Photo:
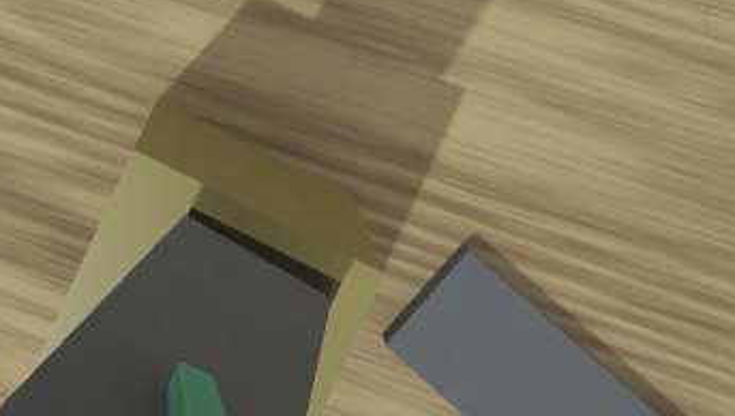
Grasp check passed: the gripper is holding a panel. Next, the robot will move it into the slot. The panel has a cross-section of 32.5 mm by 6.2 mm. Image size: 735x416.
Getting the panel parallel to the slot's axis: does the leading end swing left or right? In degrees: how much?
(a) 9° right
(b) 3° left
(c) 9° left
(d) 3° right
c

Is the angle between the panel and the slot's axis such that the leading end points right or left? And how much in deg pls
right, 9°

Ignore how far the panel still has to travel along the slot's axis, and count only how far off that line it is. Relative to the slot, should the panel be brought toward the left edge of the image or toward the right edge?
It should be brought toward the right edge.

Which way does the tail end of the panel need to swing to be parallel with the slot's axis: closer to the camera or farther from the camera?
farther
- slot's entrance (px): (257, 261)
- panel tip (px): (250, 269)
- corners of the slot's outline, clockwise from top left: (190, 207), (341, 282), (326, 316), (175, 240)
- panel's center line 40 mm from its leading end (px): (211, 341)
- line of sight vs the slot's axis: 20°
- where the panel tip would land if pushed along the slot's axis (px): (250, 258)
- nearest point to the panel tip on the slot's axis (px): (258, 271)
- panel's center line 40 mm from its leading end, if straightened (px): (252, 363)
